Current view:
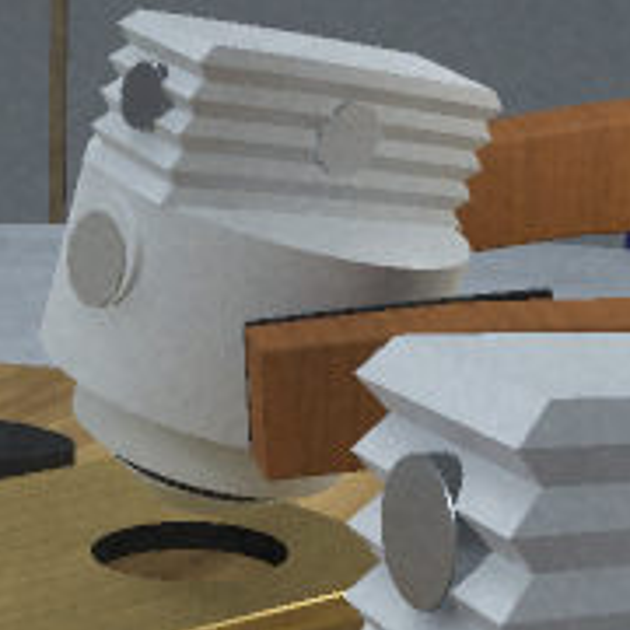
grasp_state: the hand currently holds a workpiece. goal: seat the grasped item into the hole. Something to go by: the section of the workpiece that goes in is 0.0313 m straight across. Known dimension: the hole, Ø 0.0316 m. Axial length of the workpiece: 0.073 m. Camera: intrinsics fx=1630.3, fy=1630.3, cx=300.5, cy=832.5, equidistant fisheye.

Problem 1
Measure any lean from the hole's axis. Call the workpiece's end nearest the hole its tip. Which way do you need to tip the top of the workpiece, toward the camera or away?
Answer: away
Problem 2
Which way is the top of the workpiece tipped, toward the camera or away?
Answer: toward
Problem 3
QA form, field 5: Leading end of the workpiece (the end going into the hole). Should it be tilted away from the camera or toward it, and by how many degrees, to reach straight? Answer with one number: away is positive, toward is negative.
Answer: -9°
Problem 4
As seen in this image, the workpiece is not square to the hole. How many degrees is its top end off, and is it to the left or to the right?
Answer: 14 degrees, to the right
